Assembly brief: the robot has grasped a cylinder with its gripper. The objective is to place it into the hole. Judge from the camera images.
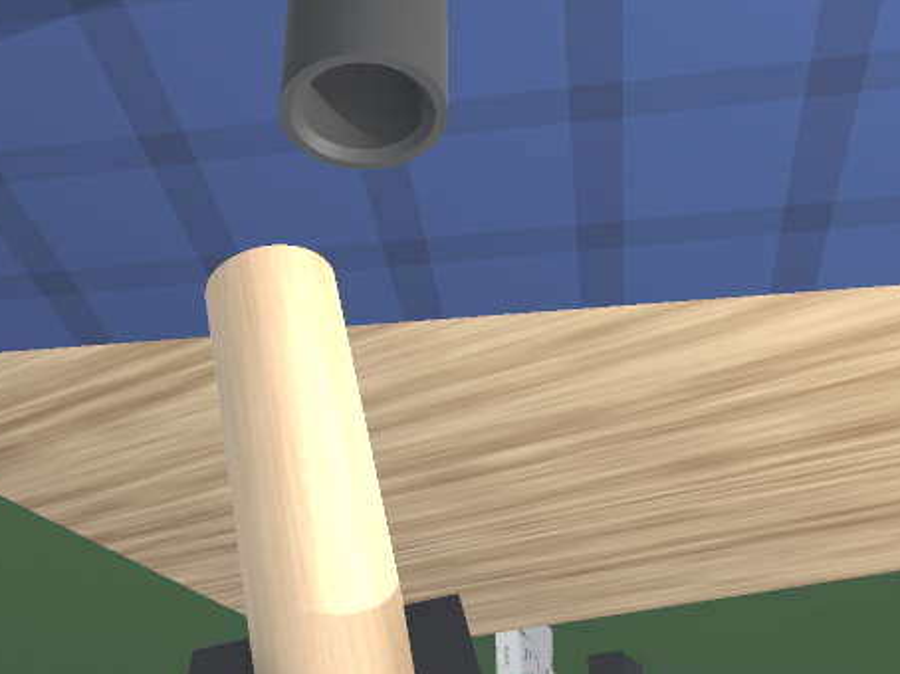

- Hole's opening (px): (362,115)
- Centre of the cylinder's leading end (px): (270,288)
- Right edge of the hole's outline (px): (425,119)
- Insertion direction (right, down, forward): [0.05, -0.86, 0.50]
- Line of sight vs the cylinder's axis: 51.0°
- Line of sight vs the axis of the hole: 48.0°
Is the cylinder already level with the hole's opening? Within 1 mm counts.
No
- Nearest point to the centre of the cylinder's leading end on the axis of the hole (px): (355,303)
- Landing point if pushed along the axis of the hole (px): (285,99)
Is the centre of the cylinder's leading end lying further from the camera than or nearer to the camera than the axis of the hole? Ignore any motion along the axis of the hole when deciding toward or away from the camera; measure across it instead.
Nearer
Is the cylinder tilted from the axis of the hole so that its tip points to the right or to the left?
Left
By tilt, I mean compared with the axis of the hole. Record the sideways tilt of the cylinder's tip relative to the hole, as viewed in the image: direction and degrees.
Left, 11.3°
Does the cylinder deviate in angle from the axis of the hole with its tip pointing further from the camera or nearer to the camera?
Further
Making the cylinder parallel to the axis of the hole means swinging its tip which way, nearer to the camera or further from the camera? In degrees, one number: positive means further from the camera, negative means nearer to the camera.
-5.6
